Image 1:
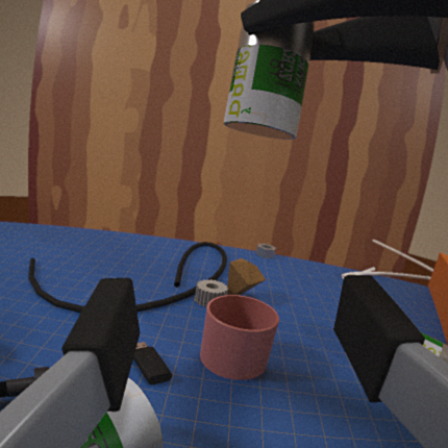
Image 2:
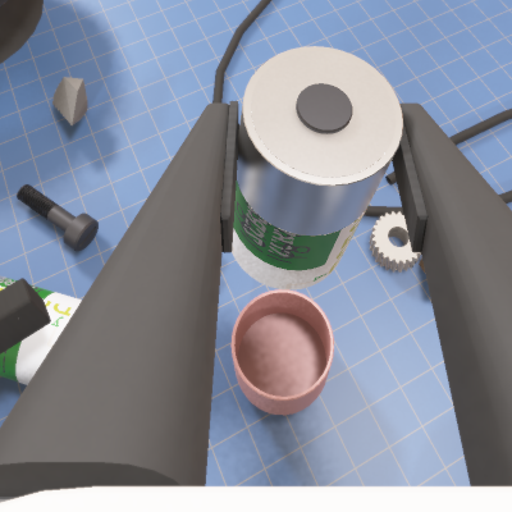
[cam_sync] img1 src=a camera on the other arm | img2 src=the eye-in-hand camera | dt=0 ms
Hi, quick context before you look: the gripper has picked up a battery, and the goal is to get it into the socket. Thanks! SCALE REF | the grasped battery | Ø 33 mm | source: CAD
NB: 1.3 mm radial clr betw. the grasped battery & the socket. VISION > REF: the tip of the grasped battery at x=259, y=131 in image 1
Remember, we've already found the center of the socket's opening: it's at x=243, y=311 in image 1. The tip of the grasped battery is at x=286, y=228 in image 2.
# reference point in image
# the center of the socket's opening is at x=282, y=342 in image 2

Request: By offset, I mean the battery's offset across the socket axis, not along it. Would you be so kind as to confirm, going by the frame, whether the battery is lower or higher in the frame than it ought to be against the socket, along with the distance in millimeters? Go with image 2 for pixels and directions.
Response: Higher, 7.7 mm
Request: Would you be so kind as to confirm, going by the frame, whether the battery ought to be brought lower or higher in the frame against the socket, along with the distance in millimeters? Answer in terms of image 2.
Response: Lower, 7.7 mm
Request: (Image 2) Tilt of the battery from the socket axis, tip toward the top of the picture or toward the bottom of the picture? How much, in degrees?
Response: down, 1°
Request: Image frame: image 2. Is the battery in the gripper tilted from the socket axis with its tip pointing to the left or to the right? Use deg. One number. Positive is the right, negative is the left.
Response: -6
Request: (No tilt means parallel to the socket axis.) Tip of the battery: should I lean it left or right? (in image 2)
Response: Right.
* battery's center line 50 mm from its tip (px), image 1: x=276, y=35
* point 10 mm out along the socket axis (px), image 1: x=247, y=294
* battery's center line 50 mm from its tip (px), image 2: x=315, y=136
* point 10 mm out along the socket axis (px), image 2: x=283, y=335
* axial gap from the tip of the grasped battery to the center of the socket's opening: 88.9 mm
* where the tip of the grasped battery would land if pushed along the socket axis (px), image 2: x=282, y=320
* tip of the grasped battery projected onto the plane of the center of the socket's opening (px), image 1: x=230, y=306
